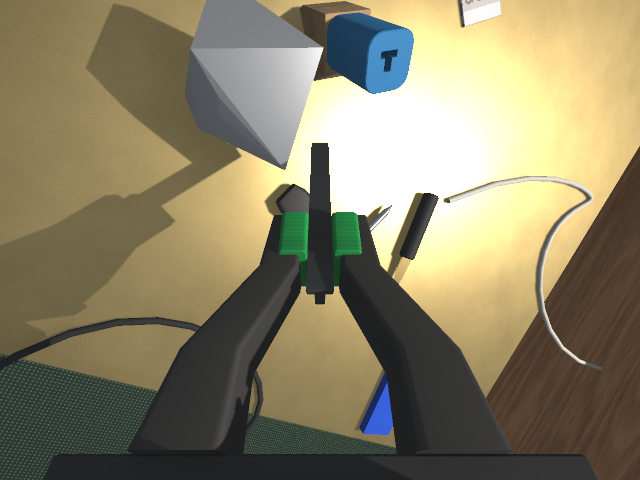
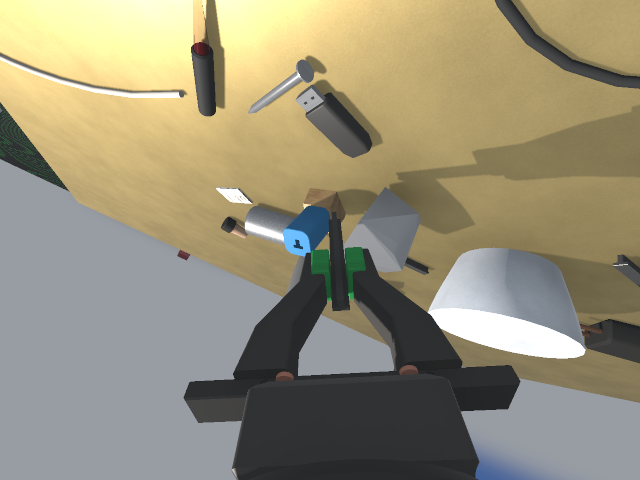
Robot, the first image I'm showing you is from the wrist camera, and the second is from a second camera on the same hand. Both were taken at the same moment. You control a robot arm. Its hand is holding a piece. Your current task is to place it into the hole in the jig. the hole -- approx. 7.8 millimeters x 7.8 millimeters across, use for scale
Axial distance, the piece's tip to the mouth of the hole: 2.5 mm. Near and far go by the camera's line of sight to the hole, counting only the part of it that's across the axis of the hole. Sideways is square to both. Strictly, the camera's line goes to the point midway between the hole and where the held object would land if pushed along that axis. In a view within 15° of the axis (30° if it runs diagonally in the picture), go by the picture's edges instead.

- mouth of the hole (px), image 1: [388, 61]
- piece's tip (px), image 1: [320, 149]
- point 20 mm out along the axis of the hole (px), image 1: [419, 76]
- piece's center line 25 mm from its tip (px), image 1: [320, 184]
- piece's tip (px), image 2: [334, 216]
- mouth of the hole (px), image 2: [297, 244]
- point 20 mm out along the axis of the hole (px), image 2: [283, 260]
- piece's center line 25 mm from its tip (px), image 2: [335, 238]
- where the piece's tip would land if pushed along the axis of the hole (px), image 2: [335, 214]
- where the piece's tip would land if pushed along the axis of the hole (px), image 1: [317, 147]
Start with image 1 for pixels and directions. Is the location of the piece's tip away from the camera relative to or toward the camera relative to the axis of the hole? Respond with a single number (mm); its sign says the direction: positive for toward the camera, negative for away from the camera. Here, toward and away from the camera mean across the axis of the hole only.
+7.2
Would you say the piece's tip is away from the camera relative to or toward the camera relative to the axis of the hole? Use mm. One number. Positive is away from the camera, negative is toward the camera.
-7.2
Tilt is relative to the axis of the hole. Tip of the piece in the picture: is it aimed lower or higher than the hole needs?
higher
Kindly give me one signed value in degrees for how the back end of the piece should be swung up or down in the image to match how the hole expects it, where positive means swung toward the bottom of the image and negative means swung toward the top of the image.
-17°
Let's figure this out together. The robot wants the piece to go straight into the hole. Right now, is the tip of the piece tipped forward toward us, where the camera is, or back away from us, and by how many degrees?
Back away from us, 20 degrees.
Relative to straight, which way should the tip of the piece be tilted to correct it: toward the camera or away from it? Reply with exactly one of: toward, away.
toward
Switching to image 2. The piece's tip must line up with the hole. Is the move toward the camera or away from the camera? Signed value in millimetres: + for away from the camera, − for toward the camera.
+43.8
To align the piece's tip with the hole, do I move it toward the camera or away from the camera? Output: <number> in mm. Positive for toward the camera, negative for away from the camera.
-43.8
